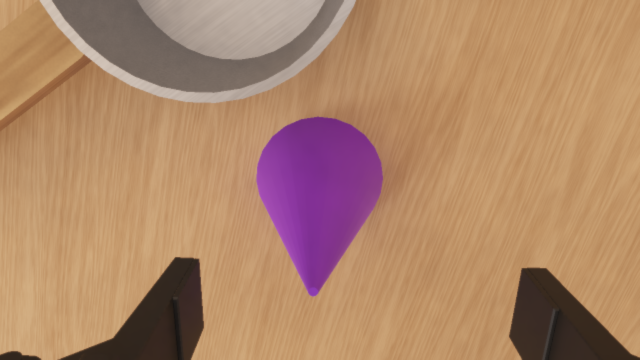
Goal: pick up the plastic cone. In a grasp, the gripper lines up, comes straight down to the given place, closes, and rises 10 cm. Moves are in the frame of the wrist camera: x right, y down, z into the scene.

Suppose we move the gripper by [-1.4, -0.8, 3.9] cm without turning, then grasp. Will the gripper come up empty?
No
